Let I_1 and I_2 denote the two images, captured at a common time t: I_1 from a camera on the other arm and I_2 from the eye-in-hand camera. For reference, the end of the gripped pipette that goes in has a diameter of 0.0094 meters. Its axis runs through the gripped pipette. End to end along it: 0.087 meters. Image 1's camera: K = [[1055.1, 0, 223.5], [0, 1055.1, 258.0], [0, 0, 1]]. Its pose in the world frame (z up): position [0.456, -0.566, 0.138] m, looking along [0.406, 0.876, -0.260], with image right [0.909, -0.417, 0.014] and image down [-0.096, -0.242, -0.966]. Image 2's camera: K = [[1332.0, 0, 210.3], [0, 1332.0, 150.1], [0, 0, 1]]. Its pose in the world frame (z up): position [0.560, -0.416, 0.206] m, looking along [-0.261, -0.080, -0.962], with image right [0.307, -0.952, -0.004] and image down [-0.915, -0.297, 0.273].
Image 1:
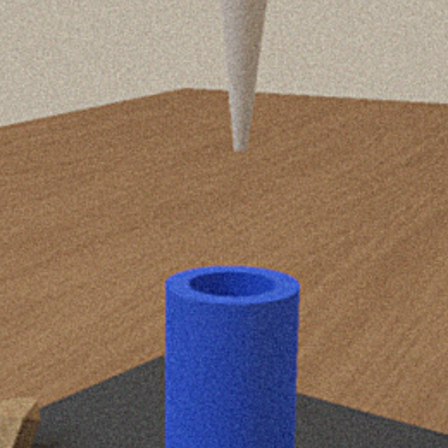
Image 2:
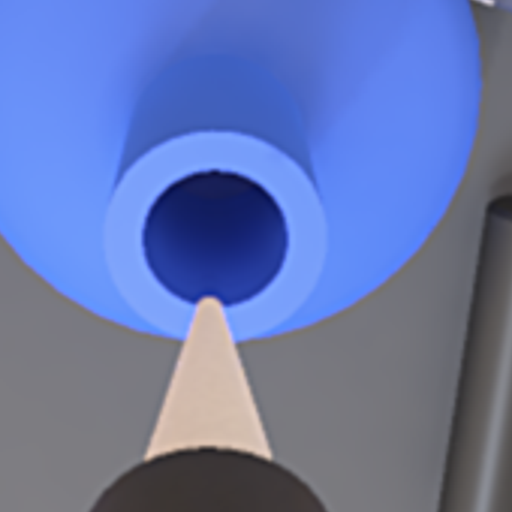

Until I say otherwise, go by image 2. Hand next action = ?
Shift the gripped pipette 1.6 mm away from the camera. Then push it straight in.

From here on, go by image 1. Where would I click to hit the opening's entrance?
x=232, y=283

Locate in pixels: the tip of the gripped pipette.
x=240, y=150

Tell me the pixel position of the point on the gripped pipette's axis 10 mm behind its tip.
x=241, y=81

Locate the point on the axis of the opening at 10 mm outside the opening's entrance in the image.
x=233, y=218

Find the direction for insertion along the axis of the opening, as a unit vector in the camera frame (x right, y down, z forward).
[-0.01, 0.97, 0.26]

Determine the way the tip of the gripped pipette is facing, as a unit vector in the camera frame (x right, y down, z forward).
[-0.02, 0.96, 0.26]

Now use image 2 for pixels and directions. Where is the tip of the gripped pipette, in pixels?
x=209, y=309

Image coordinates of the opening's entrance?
x=215, y=239

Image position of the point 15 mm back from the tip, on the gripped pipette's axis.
x=209, y=399

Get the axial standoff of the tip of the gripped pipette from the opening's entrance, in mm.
20.0

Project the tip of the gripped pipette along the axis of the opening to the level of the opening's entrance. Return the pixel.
x=210, y=223

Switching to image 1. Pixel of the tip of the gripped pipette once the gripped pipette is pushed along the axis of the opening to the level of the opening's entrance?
x=238, y=281
